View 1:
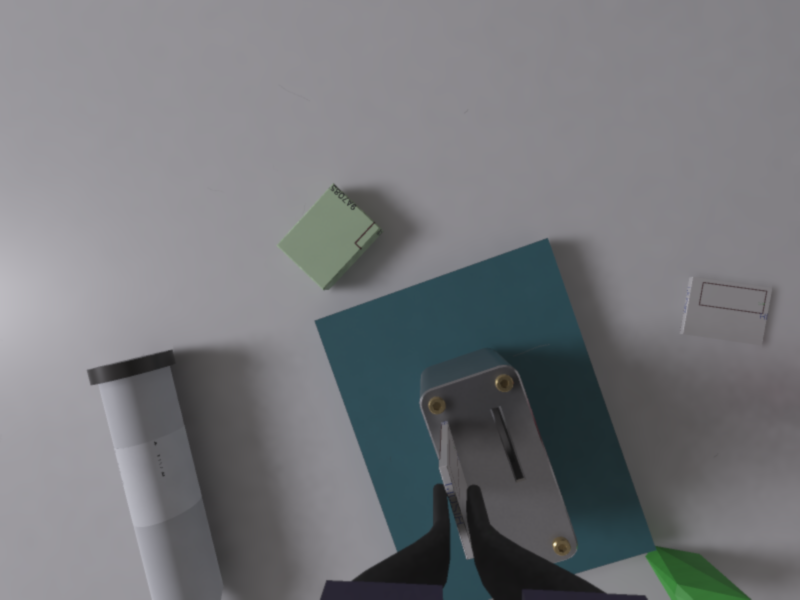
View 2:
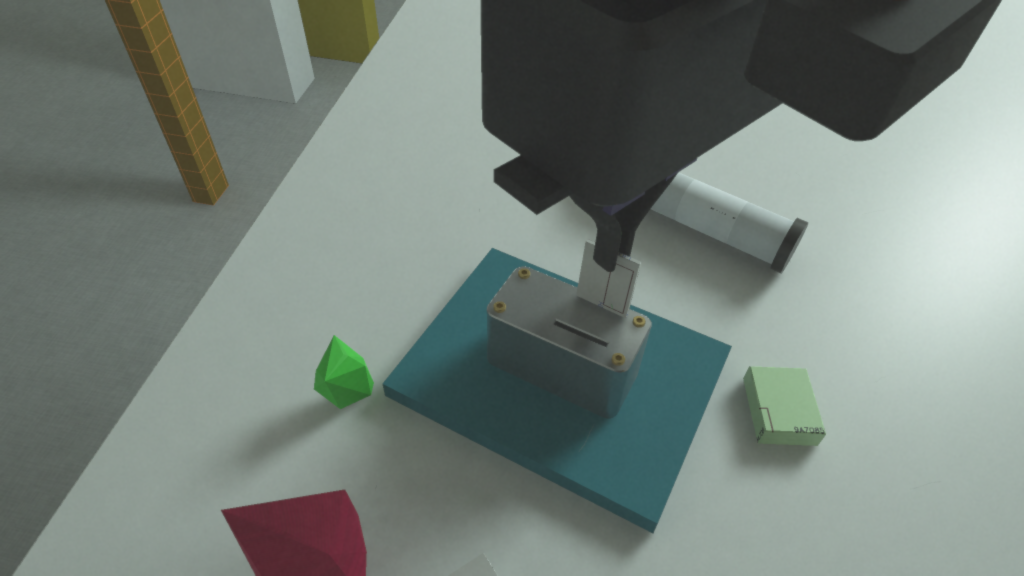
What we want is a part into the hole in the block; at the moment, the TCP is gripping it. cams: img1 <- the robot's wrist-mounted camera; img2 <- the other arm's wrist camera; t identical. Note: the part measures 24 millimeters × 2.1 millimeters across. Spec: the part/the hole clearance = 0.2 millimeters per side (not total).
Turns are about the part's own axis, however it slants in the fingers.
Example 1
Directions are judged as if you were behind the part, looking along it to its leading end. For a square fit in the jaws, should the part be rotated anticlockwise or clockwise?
clockwise
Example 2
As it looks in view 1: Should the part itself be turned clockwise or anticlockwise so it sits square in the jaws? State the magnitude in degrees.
17° clockwise
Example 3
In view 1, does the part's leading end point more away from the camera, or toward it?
away
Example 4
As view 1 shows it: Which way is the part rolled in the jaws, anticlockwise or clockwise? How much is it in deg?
17° anticlockwise
